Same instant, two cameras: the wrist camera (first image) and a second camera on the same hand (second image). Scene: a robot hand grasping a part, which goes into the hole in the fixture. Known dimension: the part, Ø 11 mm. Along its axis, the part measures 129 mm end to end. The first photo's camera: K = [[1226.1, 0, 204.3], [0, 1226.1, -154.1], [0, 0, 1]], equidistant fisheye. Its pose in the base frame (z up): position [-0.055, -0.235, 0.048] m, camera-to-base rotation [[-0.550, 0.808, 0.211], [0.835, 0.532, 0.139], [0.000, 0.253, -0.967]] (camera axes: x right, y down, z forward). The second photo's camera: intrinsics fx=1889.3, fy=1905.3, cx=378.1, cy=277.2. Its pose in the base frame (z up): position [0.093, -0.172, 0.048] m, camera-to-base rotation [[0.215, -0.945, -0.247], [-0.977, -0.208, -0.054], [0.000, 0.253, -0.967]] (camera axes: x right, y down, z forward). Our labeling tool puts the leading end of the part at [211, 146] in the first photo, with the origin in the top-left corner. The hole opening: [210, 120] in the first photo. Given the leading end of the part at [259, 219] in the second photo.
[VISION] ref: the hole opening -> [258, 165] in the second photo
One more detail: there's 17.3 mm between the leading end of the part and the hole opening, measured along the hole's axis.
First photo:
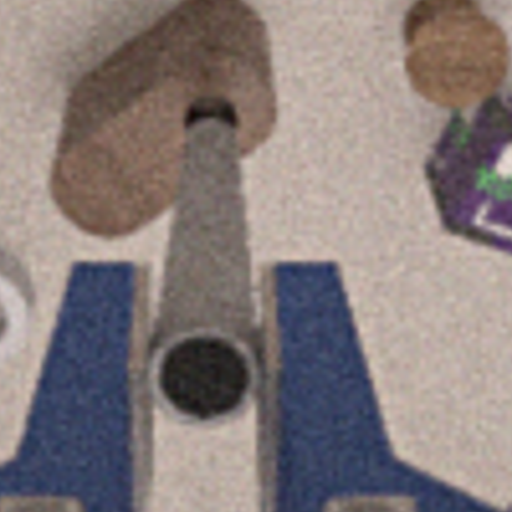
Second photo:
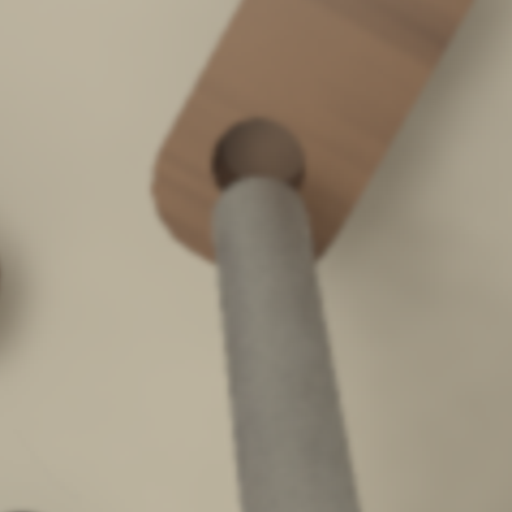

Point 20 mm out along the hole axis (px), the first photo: [211, 166]
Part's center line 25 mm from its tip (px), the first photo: [210, 170]
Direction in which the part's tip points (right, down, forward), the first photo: [0.01, 0.07, 1.00]
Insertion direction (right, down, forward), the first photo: [0.00, -0.25, 0.97]
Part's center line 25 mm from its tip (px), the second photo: [276, 339]
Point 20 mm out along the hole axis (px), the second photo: [247, 199]
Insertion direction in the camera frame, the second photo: [0.00, -0.25, 0.97]
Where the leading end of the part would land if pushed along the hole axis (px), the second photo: [267, 188]
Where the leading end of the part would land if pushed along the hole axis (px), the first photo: [211, 106]

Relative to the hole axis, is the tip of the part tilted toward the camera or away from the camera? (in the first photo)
Away

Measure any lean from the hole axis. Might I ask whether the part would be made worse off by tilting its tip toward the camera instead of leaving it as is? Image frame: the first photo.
No

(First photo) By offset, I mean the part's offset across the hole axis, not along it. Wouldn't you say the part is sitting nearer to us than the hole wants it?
Yes

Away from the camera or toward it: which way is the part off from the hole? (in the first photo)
toward

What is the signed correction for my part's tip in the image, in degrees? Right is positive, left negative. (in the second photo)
7°

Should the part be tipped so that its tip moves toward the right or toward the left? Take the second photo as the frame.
Its tip should move toward the right.

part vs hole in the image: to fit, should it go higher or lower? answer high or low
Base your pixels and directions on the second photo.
high
